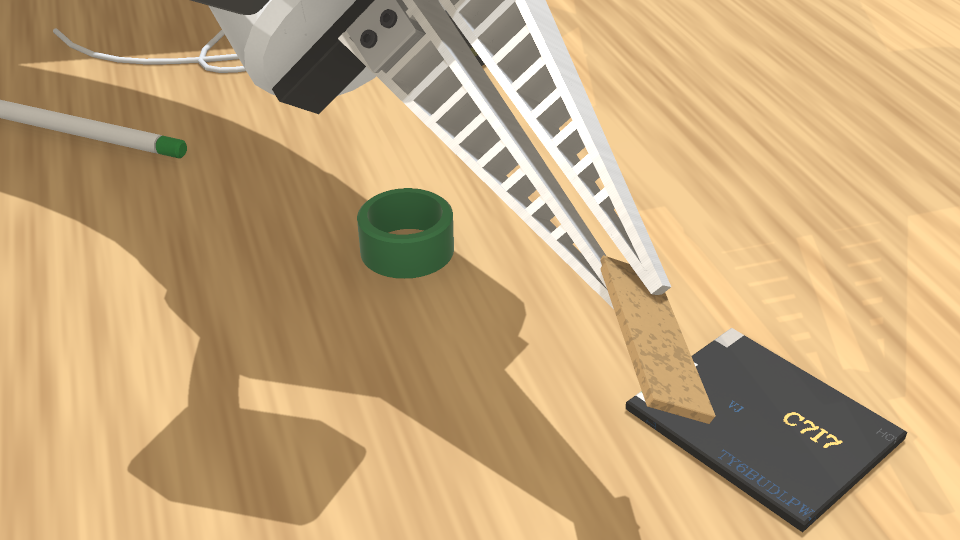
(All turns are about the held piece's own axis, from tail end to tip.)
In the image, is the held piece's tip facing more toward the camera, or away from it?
Toward
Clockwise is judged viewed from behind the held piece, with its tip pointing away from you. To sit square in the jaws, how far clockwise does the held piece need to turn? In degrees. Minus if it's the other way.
-20
